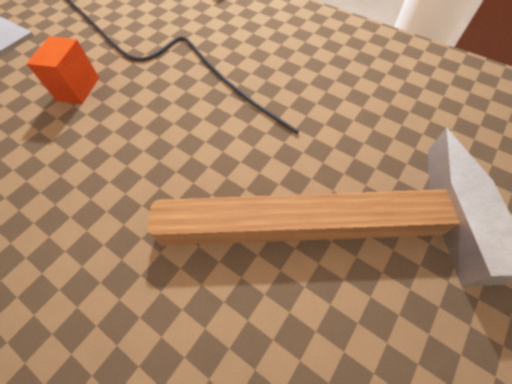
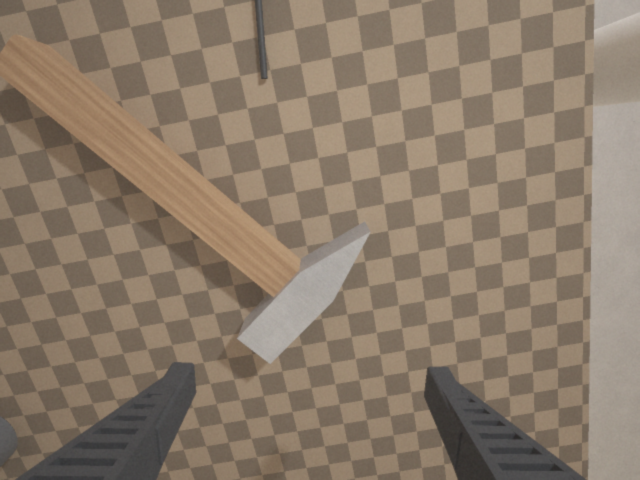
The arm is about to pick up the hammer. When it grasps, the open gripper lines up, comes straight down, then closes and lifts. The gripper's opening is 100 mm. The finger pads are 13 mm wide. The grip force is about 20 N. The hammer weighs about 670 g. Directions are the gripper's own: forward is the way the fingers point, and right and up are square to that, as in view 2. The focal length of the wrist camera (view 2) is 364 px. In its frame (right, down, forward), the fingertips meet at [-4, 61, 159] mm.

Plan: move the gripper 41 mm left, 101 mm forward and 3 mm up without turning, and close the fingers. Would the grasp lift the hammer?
No
